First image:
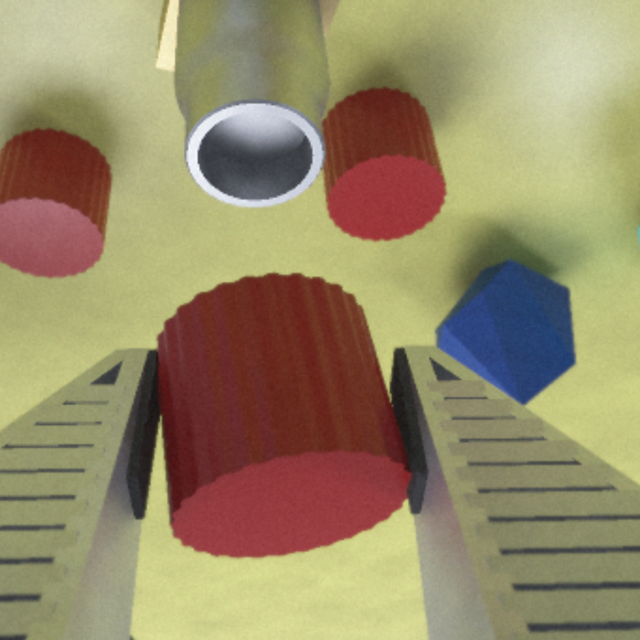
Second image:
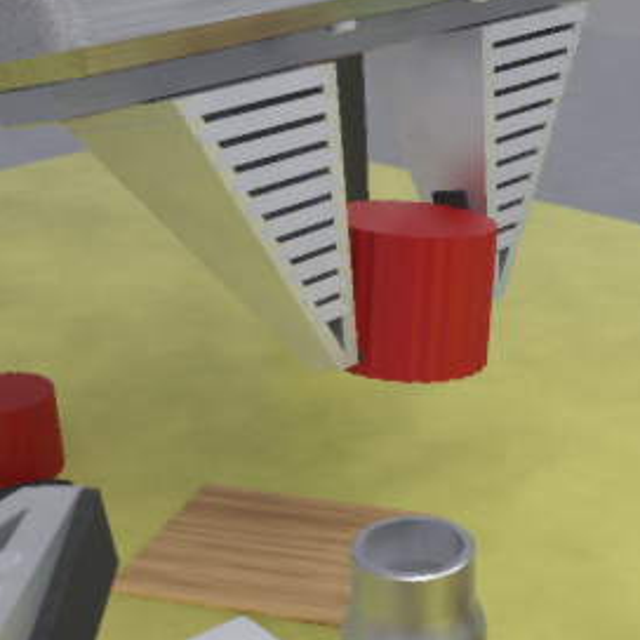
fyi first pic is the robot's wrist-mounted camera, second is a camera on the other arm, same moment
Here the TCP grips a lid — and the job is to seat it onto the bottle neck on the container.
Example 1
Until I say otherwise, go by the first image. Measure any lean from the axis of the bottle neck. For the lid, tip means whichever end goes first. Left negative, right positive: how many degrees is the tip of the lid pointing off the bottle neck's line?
-6.9°
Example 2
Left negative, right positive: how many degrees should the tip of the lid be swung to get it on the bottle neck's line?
6.9°
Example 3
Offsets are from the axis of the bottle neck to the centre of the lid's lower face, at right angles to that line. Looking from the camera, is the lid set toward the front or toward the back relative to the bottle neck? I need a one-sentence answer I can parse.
It is set toward the front.
